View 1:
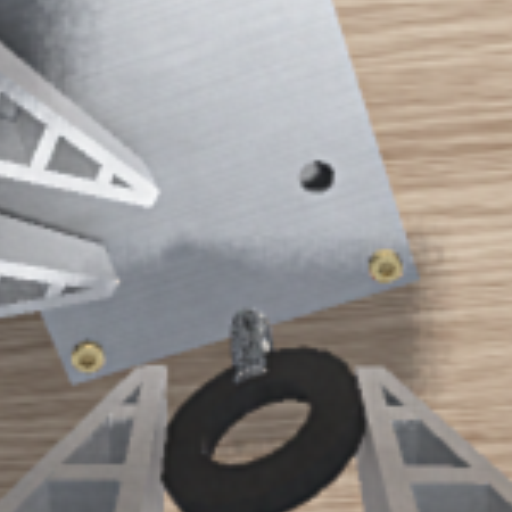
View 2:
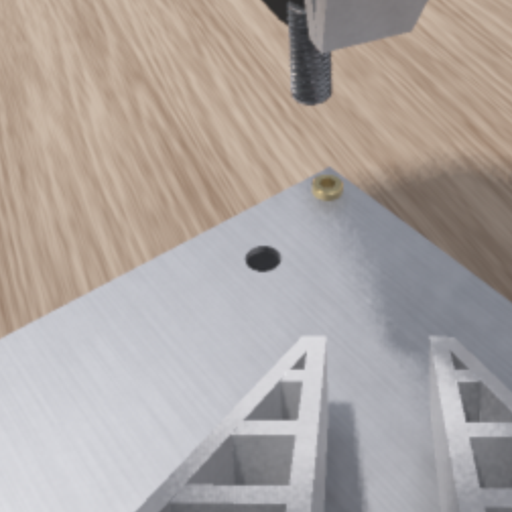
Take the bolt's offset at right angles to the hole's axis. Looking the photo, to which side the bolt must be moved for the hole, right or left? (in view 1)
Right

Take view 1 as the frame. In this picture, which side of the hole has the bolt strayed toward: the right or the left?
It has strayed toward the left.

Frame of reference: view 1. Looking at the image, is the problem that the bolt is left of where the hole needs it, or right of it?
It's left of it.

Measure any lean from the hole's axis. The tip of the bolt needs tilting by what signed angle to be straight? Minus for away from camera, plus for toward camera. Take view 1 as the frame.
+3°
